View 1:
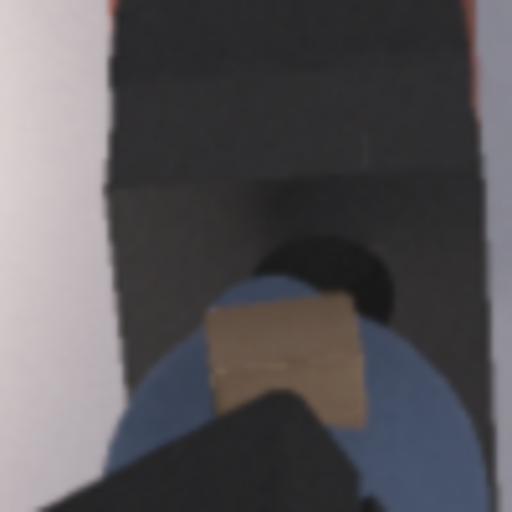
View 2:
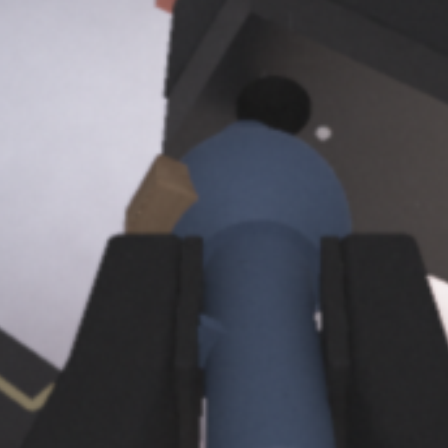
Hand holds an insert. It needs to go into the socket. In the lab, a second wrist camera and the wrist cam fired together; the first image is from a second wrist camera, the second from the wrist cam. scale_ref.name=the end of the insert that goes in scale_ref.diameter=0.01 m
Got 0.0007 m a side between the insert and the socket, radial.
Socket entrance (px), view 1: (320, 299)
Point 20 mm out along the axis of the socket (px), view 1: (329, 486)
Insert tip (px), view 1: (267, 331)
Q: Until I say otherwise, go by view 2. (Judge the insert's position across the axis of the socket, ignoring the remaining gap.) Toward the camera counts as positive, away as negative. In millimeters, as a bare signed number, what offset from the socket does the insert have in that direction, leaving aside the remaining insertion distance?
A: -2.1
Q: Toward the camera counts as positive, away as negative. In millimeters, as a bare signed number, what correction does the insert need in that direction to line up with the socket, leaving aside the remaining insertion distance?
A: 2.1
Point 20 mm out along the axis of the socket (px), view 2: (277, 200)
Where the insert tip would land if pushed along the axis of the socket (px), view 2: (246, 121)
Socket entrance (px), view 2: (273, 108)
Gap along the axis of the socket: 0.66 cm
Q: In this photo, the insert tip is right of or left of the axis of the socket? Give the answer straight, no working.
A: Left
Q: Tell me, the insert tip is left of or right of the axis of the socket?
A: Left
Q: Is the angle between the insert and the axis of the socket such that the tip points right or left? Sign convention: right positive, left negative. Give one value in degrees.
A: -3
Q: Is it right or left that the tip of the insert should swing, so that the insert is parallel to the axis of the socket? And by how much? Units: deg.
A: Right, 3°
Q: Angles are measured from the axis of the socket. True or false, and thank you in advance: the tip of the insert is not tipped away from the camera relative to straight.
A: False
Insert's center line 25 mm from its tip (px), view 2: (255, 267)
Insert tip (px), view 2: (246, 150)
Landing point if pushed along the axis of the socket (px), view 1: (267, 275)
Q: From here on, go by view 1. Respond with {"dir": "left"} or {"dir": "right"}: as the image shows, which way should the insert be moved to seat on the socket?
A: {"dir": "right"}
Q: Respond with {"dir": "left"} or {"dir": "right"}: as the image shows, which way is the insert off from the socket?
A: {"dir": "left"}
